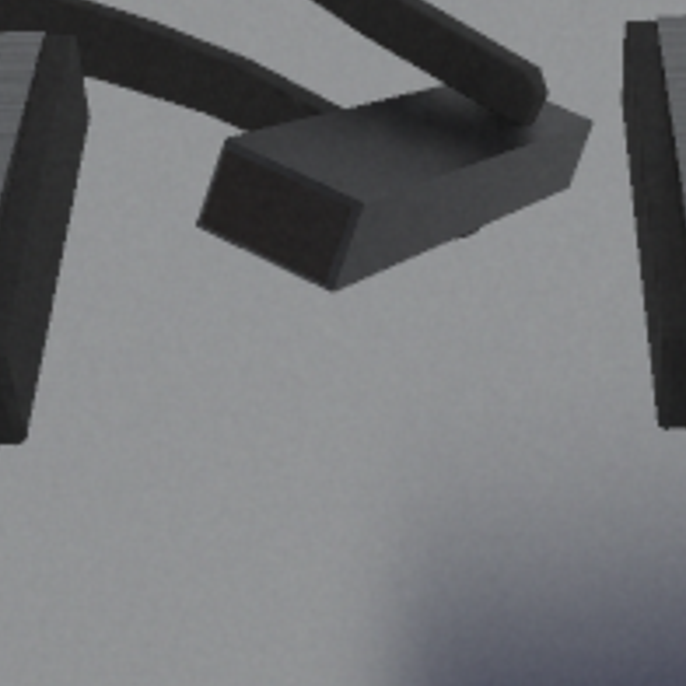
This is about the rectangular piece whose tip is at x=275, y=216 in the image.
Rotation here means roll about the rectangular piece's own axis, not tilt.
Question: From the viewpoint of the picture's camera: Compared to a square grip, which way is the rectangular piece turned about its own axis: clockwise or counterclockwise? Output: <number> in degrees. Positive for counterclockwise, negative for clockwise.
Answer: +7
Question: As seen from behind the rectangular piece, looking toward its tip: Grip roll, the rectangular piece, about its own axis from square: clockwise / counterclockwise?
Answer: Clockwise
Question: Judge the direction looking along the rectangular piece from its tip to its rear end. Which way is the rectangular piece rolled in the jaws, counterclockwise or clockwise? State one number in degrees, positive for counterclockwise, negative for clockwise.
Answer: +7
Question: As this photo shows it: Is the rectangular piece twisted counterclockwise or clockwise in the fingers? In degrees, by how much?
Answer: 7° counterclockwise
